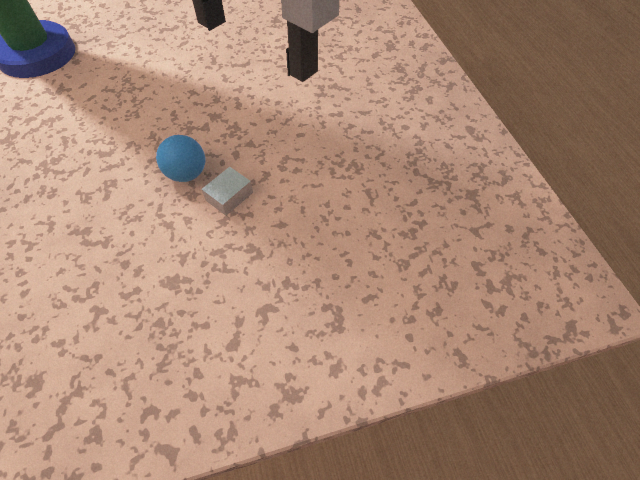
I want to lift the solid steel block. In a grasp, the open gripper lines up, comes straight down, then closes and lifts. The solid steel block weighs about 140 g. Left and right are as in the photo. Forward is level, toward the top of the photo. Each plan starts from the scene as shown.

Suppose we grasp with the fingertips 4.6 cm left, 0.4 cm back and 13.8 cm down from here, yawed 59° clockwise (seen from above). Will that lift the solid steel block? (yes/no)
yes

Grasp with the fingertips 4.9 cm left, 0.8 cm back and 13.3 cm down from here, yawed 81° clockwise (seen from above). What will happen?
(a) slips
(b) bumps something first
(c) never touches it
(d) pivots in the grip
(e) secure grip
e

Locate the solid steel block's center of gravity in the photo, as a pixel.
(227, 190)
